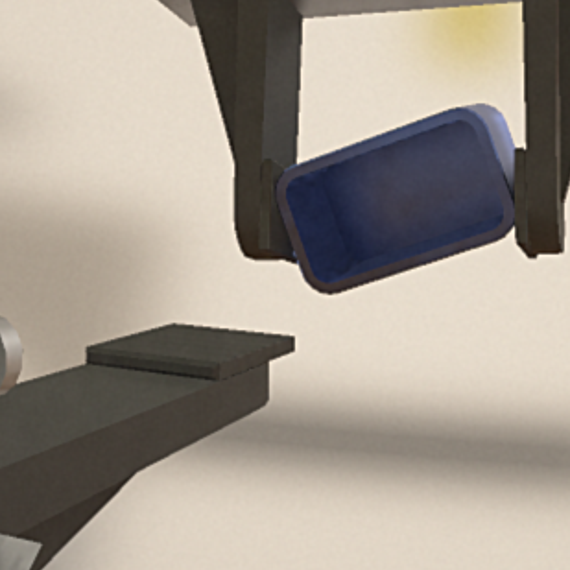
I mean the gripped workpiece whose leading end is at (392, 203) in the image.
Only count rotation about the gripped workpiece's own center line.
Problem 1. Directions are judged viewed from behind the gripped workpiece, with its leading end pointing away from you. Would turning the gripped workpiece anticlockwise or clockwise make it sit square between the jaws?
anticlockwise
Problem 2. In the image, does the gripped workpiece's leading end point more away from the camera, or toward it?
toward
